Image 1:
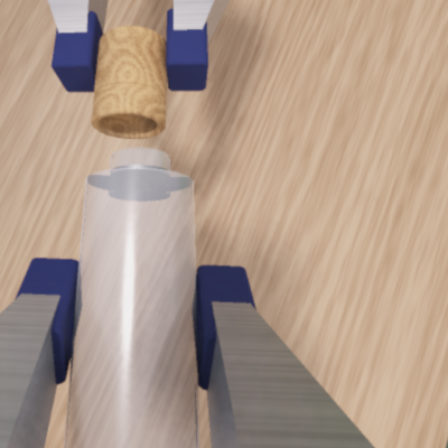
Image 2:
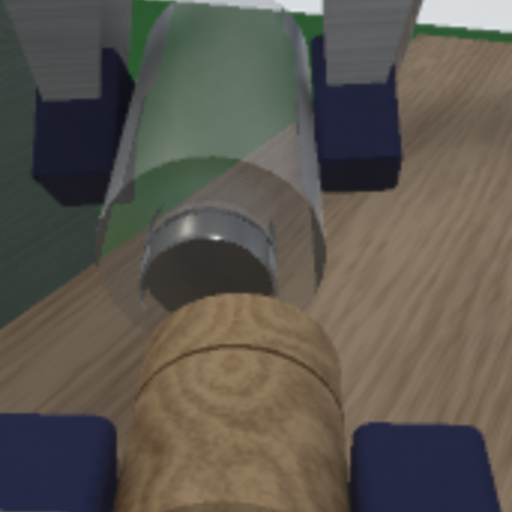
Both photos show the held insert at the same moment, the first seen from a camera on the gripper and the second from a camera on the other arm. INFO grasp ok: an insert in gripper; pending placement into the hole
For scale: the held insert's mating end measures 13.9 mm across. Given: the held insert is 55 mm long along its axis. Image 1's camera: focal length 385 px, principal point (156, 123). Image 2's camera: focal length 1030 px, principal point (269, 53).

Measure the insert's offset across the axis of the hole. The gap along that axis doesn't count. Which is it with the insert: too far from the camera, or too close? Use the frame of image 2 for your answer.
Too close to the camera, 2.2 mm.
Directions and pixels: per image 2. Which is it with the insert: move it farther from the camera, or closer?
Move it farther from the camera, 2.2 mm.
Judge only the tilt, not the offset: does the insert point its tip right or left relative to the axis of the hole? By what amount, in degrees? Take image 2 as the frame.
Right, 1.2°
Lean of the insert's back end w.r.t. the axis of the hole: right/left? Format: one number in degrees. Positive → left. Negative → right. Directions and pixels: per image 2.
1.2
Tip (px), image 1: (140, 156)
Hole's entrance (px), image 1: (128, 126)
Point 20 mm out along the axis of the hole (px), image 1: (123, 207)
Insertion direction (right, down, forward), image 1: [0.03, -0.92, 0.38]
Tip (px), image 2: (207, 293)
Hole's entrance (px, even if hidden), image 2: (241, 371)
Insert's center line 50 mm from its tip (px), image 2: (225, 77)
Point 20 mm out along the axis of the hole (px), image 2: (248, 247)
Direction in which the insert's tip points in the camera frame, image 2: [0.00, 0.41, -0.91]
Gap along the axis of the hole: 8.4 mm
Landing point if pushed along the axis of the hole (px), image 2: (201, 350)
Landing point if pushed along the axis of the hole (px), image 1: (142, 123)
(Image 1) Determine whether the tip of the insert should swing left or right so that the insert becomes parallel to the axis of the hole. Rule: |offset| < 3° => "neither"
neither
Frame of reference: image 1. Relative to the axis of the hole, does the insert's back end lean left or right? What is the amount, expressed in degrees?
Right, 1.3°
